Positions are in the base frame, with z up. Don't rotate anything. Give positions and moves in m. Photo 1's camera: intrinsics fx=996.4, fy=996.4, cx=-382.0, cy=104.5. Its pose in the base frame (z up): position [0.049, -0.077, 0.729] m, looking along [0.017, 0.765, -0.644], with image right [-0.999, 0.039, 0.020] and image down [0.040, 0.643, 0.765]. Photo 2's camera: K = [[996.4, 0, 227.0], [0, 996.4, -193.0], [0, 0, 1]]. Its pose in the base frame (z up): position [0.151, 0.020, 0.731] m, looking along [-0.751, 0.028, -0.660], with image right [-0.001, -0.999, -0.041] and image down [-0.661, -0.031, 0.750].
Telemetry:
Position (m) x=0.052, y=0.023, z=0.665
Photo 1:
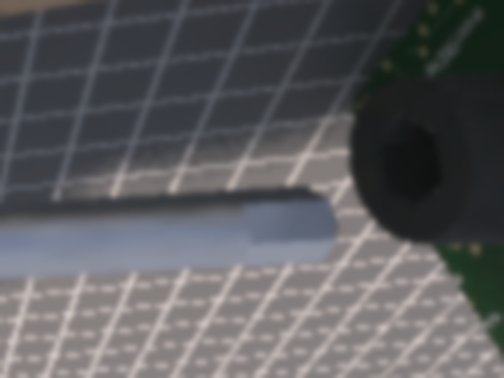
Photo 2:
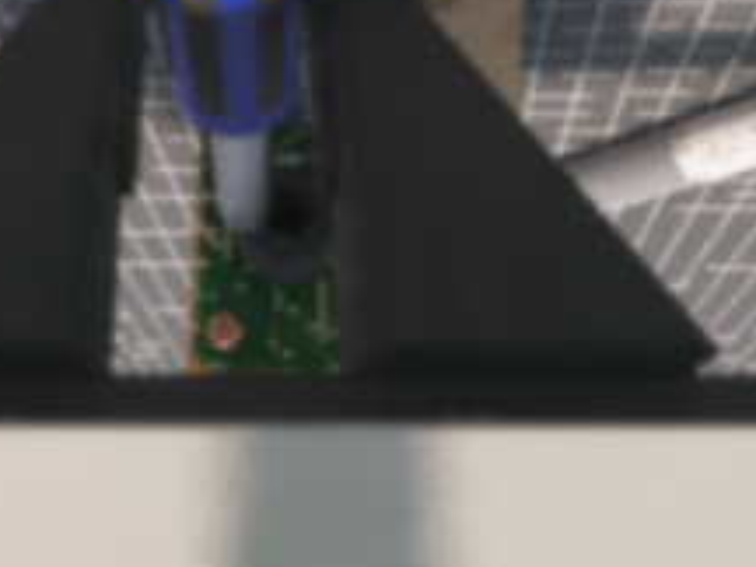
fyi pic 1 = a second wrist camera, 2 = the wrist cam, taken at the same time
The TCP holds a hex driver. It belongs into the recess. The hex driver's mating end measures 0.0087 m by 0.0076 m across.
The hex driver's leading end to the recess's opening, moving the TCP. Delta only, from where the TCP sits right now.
x=-0.007, y=-0.008, z=-0.002

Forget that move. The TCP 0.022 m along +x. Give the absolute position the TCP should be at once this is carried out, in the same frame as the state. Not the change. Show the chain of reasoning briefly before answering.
Now at x=0.052, y=0.023, z=0.665
Move by x=0.022, y=0.000, z=0.000
x: 0.052 + 0.022 = 0.074
y: 0.023 + 0.000 = 0.023
z: 0.665 + 0.000 = 0.665
So: x=0.074, y=0.023, z=0.665
